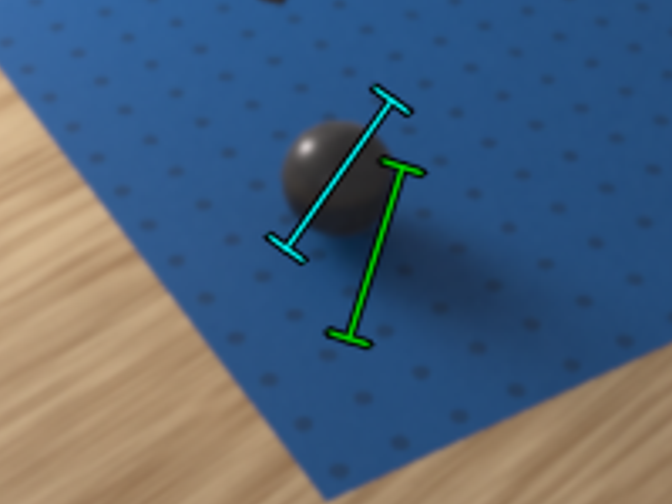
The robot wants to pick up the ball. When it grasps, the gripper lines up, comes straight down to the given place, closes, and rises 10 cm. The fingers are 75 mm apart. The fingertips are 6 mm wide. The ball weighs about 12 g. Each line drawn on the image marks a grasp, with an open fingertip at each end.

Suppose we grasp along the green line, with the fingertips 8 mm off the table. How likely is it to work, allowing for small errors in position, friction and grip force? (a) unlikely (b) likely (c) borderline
a
